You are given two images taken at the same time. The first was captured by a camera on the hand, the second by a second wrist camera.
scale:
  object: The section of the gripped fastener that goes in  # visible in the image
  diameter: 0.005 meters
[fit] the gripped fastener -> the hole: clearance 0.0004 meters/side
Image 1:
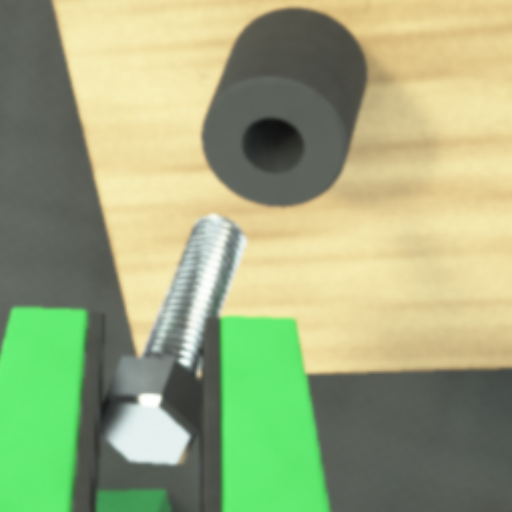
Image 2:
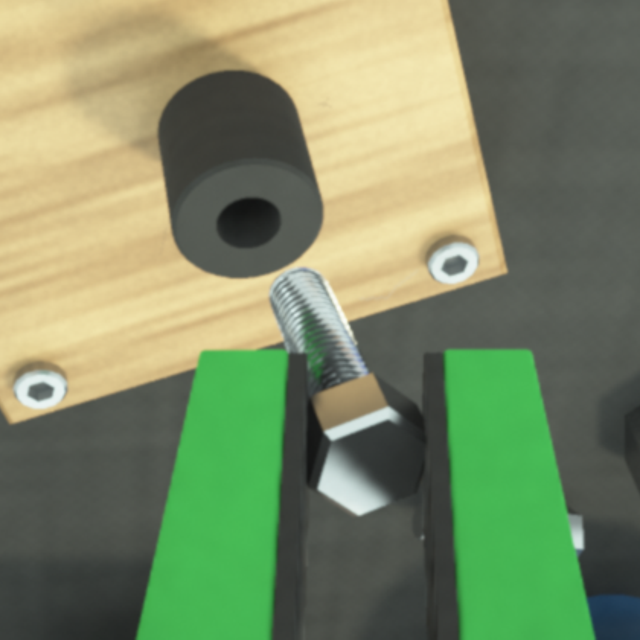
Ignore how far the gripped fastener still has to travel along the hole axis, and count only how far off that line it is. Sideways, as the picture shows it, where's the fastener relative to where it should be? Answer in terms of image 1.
Too far left

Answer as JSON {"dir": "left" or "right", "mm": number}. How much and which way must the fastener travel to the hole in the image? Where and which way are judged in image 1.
{"dir": "right", "mm": 2}

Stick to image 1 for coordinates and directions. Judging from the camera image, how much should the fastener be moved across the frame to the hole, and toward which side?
2 mm toward the right

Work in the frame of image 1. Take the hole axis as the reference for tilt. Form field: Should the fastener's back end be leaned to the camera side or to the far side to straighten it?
The back end should be leaned 11.3° to the camera side.

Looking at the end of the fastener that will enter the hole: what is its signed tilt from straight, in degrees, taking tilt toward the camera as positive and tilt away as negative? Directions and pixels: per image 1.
11.3°

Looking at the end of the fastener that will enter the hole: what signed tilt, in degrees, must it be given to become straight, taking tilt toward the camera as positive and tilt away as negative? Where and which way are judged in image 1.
-11.3°

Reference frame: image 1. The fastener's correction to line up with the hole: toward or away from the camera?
Toward

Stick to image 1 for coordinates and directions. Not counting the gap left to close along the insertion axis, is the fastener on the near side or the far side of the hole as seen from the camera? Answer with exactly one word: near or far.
far

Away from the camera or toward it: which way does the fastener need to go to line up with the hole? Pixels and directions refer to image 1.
toward
